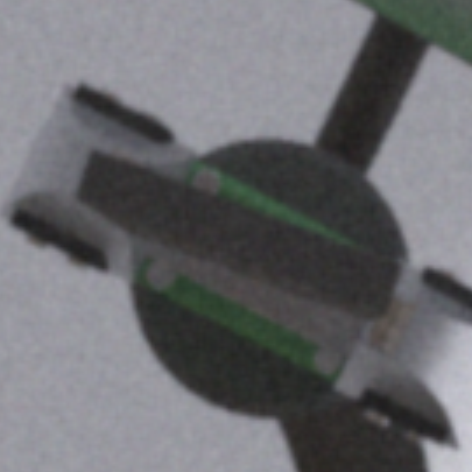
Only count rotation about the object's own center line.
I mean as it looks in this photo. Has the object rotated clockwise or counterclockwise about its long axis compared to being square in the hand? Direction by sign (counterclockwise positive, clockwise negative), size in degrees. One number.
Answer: 7.4

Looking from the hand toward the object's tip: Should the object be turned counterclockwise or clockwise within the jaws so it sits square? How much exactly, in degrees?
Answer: Counterclockwise, 7.4 degrees

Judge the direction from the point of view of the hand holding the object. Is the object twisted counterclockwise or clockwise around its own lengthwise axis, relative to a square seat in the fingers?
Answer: Clockwise

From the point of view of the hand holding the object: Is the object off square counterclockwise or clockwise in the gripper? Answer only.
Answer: Clockwise
